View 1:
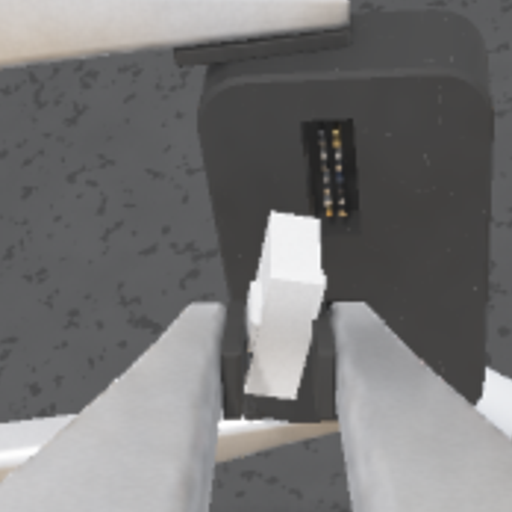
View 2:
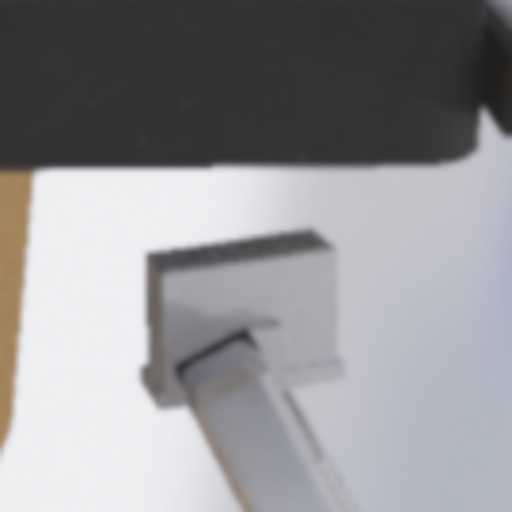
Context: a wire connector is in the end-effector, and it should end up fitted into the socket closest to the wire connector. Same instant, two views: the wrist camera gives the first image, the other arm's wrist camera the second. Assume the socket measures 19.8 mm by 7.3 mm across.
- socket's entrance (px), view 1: (331, 180)
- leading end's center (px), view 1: (282, 268)
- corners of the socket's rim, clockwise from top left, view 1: (299, 121), (353, 118), (361, 234), (312, 236)
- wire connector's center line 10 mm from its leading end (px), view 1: (282, 316)
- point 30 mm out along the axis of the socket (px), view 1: (323, 326)
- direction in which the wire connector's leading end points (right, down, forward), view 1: [-0.05, -0.71, 0.71]
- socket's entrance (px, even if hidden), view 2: (299, 130)
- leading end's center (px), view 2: (240, 248)
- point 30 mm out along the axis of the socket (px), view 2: (296, 396)
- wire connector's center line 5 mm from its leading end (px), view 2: (241, 294)
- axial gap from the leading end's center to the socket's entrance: 10.8 mm
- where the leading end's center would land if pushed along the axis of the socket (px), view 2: (241, 145)
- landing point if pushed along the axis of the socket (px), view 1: (286, 220)
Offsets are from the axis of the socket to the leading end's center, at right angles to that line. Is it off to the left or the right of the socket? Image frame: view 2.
left
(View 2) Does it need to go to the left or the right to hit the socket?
right
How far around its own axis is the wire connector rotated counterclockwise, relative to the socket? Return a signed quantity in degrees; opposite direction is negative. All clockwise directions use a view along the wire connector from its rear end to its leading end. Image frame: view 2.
-16.4
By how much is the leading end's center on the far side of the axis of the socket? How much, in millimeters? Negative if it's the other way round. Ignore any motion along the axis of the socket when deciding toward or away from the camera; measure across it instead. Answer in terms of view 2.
-7.8
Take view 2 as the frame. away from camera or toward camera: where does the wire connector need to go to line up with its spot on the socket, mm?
away from camera, 7.8 mm
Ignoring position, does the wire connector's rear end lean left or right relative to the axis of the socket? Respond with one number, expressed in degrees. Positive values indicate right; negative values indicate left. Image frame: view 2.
0.6
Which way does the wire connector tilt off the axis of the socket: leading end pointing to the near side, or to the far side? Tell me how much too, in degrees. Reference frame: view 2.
near side, 4.7°
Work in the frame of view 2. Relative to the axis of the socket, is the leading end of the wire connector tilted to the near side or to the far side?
near side
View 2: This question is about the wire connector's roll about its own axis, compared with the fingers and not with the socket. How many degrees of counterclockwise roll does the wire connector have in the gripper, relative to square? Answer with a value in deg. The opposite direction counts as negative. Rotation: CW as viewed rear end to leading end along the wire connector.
-10.8
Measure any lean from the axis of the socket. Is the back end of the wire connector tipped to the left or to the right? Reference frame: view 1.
right
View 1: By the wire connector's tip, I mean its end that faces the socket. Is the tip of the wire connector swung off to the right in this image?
No.
